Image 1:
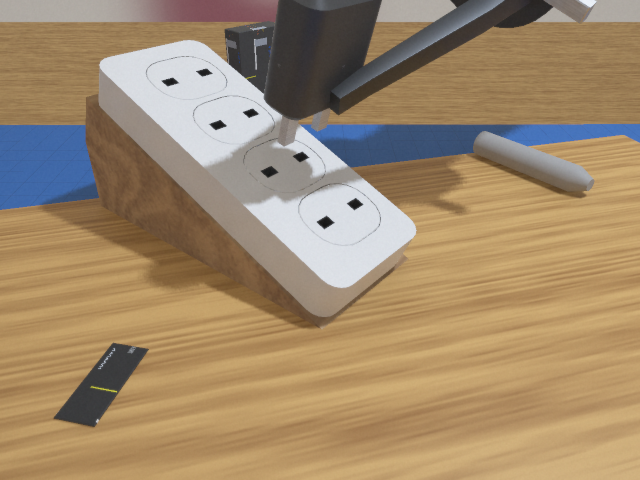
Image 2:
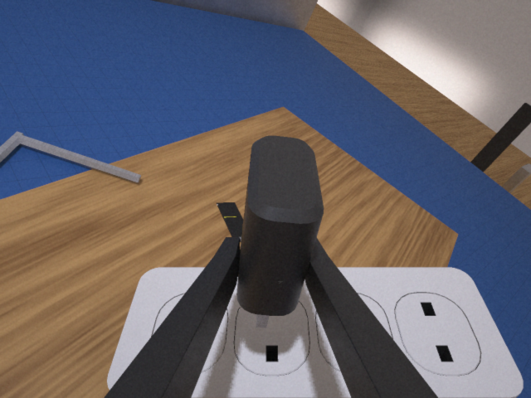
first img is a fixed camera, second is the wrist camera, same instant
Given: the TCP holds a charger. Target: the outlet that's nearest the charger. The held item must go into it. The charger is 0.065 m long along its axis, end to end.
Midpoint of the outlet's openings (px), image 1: (285, 164)
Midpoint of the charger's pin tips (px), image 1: (302, 135)
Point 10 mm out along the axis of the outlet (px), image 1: (291, 148)
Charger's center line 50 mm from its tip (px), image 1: (326, 25)
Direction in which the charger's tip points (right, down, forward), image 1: [-0.21, 0.71, 0.67]
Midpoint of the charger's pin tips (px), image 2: (261, 297)
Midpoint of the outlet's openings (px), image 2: (271, 330)
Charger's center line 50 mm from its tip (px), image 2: (278, 205)
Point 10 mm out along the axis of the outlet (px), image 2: (271, 317)
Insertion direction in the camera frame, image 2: [0.00, 0.77, 0.63]
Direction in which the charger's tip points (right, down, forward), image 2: [-0.13, 0.77, 0.62]
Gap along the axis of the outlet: 21.4 mm
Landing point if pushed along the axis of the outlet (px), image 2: (262, 326)
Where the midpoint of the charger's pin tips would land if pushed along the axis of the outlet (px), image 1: (289, 170)
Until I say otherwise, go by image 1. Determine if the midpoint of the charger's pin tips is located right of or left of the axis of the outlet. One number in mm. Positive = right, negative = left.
2.7
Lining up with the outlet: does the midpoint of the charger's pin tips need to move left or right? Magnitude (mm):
Left, 2.7 mm
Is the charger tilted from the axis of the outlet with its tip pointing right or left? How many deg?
Right, 7°
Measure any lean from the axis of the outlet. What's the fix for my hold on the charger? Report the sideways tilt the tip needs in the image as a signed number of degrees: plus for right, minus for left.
-7°
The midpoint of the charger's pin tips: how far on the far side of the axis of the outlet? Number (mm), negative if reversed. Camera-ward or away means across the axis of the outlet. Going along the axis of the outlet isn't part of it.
-3.5
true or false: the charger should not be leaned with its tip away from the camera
false
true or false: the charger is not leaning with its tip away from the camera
true
